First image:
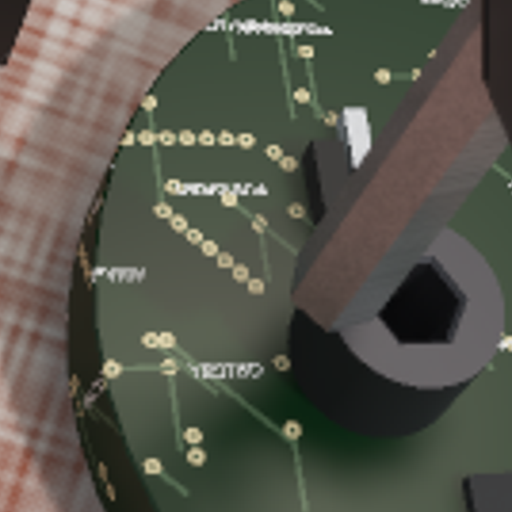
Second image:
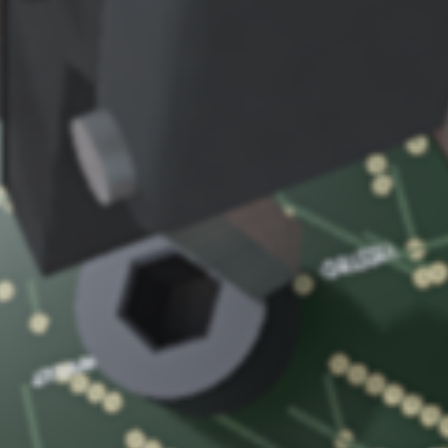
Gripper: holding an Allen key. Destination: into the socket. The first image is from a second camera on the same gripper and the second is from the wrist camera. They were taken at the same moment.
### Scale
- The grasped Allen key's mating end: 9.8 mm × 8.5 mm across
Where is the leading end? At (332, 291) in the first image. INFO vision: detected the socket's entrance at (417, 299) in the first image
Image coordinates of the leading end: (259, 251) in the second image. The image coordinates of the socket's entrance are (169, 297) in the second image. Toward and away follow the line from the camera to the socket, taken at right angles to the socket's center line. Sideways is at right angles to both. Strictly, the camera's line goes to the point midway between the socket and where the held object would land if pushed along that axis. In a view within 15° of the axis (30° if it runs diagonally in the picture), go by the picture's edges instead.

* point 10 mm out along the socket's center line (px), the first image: (452, 254)
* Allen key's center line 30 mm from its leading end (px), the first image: (442, 139)
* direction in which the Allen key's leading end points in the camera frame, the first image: [-0.41, 0.54, 0.73]
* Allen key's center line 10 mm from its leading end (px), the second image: (229, 227)
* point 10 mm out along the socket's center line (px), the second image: (135, 276)
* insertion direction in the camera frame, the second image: [0.33, 0.27, 0.90]
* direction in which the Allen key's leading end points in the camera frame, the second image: [0.33, 0.27, 0.90]
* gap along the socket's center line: 4 mm
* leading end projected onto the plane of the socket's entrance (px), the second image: (269, 259)
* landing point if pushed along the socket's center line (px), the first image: (320, 307)

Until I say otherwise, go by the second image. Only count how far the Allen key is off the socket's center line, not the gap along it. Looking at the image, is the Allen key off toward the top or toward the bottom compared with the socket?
It's off toward the top of the image.

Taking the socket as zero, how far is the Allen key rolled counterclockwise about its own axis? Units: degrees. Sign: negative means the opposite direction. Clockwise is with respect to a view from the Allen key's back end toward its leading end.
12

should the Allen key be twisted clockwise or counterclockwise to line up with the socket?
clockwise

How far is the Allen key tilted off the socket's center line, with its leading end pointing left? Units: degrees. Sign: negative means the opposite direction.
0
